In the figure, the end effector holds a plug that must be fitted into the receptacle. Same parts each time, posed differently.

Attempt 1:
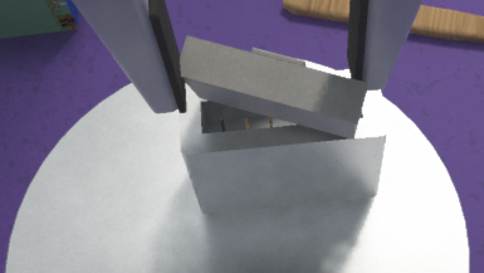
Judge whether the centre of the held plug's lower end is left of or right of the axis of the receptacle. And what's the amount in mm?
0.0 mm
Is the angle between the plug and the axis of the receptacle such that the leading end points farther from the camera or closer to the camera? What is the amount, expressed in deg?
19° farther
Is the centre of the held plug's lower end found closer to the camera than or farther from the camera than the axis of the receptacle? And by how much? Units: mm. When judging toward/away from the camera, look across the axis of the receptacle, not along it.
0.0 mm
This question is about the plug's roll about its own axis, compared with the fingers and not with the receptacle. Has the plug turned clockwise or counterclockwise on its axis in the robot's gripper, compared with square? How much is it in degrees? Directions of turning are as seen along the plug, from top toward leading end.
22° clockwise
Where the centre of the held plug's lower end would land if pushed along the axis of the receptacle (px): [281, 109]
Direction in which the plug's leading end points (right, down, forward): [0.04, 0.15, 0.99]

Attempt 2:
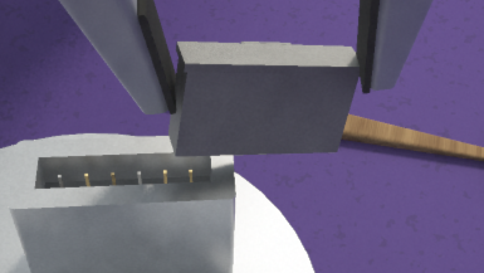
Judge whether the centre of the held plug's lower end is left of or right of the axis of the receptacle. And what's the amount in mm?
29.9 mm right
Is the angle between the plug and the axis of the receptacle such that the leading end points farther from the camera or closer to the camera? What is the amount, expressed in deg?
14° closer
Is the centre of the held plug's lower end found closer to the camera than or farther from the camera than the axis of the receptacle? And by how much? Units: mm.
0.9 mm farther
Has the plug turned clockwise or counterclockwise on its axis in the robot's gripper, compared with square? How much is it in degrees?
13° counterclockwise
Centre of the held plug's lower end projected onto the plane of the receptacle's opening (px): [253, 161]
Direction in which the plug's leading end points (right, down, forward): [-0.21, 0.80, 0.56]

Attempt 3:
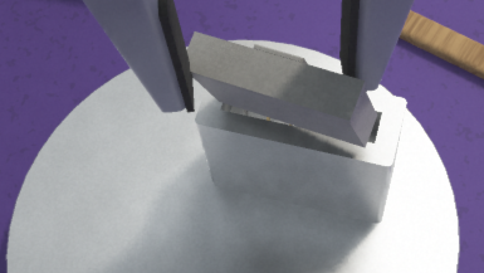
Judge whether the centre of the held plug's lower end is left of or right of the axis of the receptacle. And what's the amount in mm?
1.1 mm left
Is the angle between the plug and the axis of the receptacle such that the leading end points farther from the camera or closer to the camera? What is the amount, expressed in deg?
12° farther
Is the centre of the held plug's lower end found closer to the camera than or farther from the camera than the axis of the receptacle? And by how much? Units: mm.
2.8 mm closer
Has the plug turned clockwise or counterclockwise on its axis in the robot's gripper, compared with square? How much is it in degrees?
28° clockwise
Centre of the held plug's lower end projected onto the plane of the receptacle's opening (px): [297, 121]
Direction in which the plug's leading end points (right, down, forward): [0.22, 0.25, 0.94]

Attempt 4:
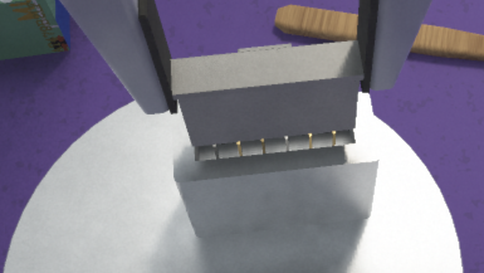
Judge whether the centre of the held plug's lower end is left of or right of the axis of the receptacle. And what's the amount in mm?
0.0 mm
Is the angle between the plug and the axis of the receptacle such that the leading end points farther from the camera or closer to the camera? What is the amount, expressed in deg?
0°
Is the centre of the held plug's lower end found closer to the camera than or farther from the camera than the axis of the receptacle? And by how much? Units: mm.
0.0 mm
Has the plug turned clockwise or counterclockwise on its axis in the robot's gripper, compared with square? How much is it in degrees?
0°
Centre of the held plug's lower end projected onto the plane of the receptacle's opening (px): [274, 135]
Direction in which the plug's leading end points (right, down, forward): [0.01, 0.47, 0.89]

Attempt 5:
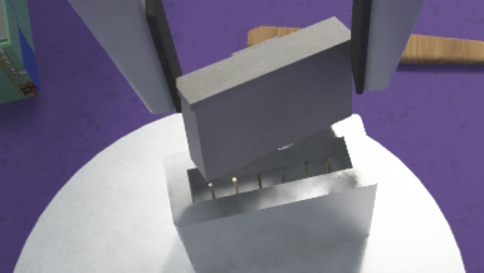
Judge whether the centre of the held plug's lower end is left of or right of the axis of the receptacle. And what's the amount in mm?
1.6 mm right
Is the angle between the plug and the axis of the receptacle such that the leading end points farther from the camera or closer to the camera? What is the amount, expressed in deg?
17° closer
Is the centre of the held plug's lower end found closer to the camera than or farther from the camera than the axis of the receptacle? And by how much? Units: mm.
3.7 mm farther
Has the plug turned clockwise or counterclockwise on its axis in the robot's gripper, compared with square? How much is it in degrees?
25° counterclockwise
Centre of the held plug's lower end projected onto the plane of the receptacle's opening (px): [275, 154]
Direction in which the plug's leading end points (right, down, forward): [0.02, 0.70, 0.71]
